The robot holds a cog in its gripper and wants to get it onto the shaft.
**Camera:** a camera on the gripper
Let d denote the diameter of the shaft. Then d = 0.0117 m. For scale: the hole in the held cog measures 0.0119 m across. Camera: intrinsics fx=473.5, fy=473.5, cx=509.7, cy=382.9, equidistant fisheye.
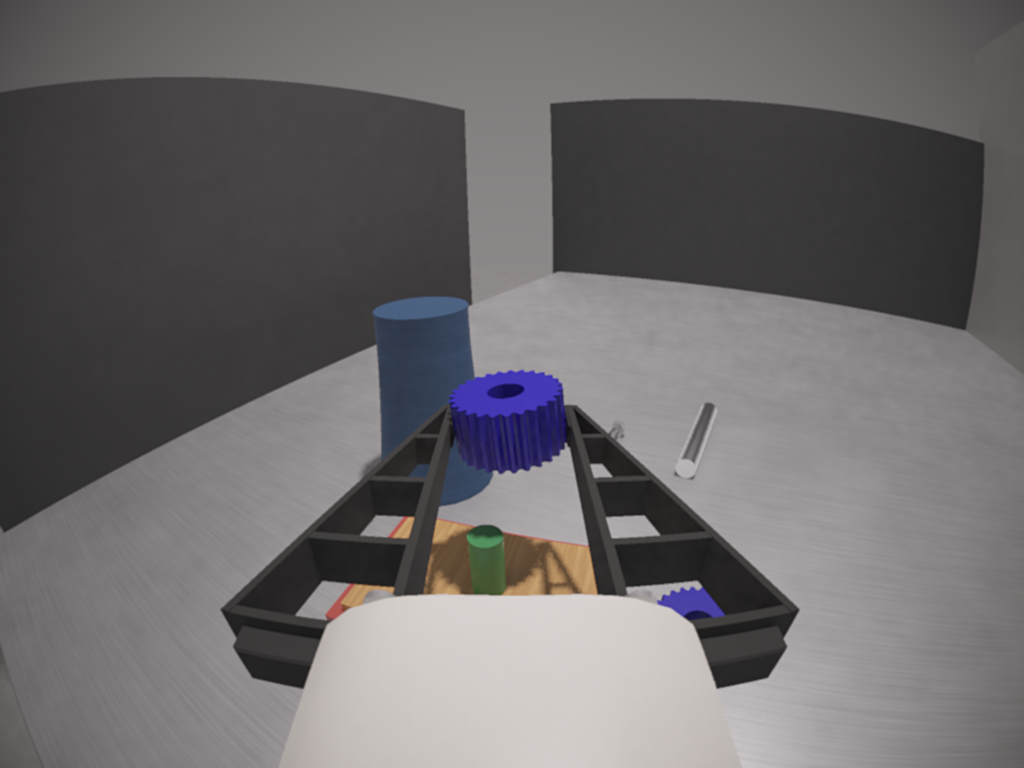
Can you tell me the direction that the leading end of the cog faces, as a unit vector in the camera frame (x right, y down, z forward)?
[0.11, 0.92, 0.38]
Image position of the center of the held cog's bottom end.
(512, 444)
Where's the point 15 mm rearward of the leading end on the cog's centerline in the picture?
(507, 402)
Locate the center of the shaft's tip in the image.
(485, 535)
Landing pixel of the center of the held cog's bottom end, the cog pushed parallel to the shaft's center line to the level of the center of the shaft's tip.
(514, 500)
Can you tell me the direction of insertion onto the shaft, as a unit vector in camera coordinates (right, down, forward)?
[0.03, 0.92, 0.38]
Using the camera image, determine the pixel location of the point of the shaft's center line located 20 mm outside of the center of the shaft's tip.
(481, 485)
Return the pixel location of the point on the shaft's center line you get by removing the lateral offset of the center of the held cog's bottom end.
(480, 476)
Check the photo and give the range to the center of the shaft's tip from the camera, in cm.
15.4 cm
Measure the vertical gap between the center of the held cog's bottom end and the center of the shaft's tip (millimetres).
23.1 mm
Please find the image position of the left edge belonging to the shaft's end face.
(467, 536)
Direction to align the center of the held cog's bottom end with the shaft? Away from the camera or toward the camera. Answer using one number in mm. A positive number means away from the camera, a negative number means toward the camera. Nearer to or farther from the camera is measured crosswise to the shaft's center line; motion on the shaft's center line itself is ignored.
-18.5
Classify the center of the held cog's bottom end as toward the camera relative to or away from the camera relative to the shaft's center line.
Away
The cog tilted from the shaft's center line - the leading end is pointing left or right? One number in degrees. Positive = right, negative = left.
5
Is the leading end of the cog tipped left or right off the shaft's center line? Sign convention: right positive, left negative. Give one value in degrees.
5
